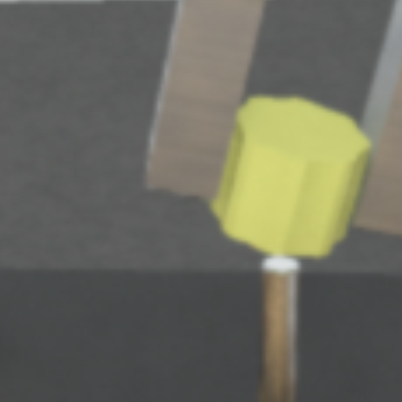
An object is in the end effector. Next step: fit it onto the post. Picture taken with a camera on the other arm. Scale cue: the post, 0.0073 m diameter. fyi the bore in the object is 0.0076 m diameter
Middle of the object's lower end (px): [276, 220]
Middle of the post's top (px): [281, 263]
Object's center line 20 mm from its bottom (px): [300, 131]
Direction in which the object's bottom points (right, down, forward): [-0.15, 0.89, 0.44]
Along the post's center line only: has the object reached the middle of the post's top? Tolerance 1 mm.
No
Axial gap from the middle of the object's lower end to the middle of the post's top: 9 mm
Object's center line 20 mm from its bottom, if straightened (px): [279, 124]
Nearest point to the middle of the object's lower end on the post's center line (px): [282, 220]
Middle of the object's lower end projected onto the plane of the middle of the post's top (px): [275, 264]
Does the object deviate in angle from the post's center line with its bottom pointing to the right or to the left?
Left
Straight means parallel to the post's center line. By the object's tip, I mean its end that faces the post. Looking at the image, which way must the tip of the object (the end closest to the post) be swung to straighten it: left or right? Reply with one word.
right
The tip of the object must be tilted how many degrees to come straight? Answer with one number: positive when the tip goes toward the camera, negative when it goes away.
+7.3°
